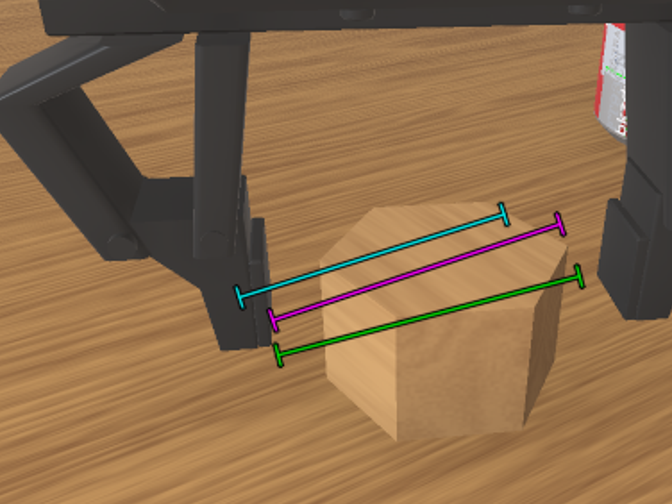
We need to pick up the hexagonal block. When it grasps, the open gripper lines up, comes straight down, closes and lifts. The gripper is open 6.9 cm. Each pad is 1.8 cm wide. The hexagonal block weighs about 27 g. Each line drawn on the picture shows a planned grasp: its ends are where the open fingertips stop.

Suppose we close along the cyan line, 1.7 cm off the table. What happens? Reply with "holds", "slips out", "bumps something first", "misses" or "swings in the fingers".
slips out
